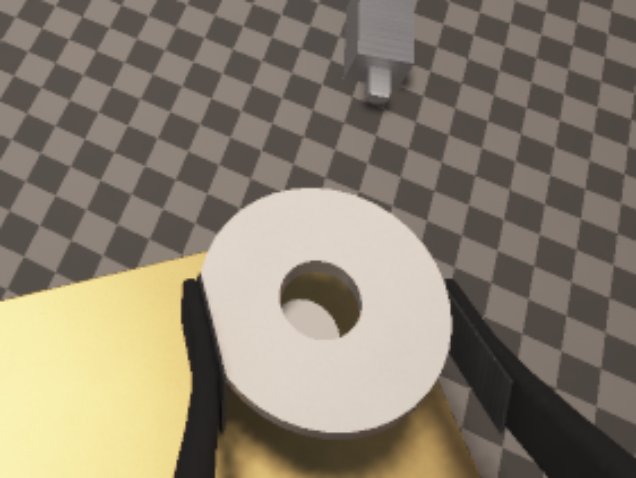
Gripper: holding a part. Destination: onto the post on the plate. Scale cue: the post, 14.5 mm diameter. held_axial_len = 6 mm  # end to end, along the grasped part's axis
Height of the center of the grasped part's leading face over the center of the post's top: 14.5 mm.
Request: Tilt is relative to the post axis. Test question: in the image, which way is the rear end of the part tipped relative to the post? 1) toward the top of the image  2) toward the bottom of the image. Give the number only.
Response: 1
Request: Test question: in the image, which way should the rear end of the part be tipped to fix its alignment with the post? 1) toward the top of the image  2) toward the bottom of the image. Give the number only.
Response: 2
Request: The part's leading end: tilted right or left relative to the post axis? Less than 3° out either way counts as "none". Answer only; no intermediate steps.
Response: right
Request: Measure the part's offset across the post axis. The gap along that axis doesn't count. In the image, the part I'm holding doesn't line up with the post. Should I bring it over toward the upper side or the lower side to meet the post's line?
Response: lower
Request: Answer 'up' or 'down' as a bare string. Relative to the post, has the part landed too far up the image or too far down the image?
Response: up
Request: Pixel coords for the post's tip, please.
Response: (305, 334)
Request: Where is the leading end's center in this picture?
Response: (319, 310)
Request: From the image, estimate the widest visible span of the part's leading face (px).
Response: 255 px
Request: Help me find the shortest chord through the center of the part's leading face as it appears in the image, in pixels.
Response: 227 px
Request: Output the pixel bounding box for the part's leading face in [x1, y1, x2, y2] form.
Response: [201, 201, 445, 438]
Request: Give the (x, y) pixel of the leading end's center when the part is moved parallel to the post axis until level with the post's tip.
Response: (302, 327)
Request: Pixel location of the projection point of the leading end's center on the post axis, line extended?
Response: (322, 318)
